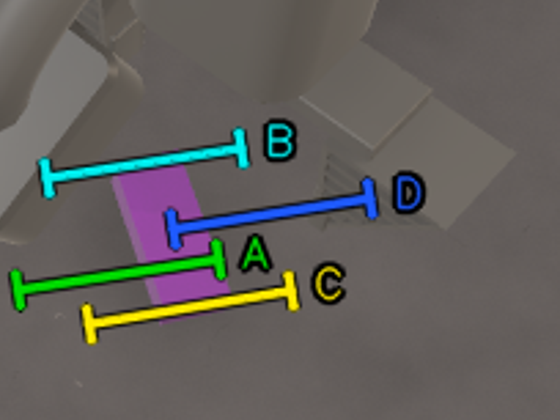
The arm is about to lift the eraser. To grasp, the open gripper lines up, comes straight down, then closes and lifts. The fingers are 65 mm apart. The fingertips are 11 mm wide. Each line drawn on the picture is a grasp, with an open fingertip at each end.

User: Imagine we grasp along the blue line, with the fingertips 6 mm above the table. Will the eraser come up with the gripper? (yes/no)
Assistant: no
